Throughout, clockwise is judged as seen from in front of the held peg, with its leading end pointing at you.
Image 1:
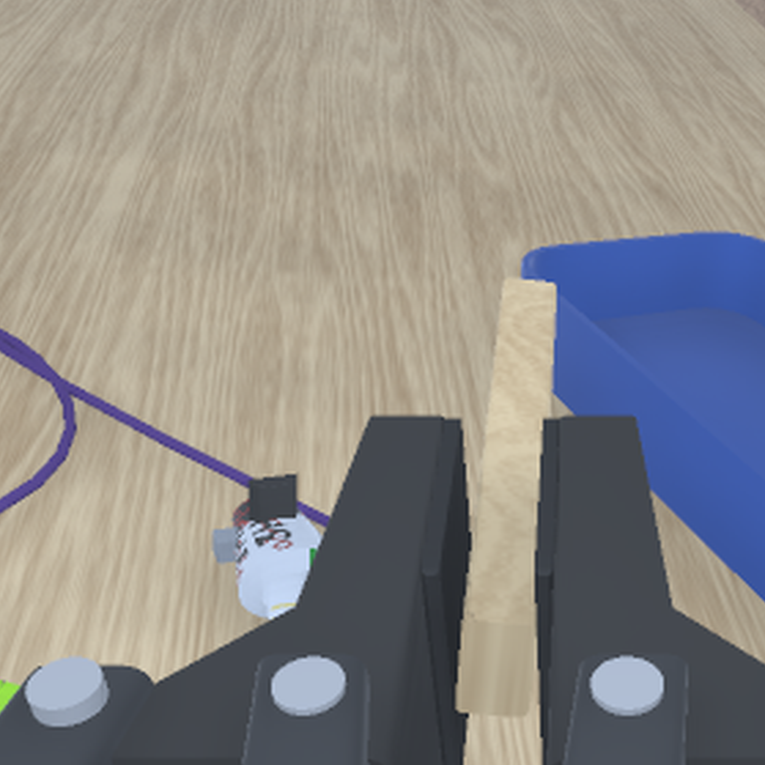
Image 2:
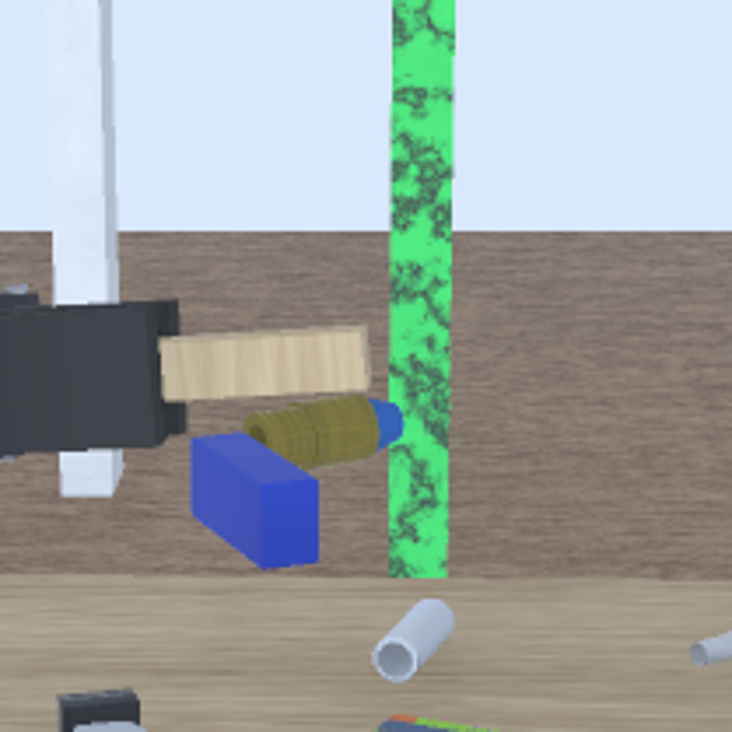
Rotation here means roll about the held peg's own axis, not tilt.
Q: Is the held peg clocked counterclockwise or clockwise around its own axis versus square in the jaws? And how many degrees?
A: 7° counterclockwise
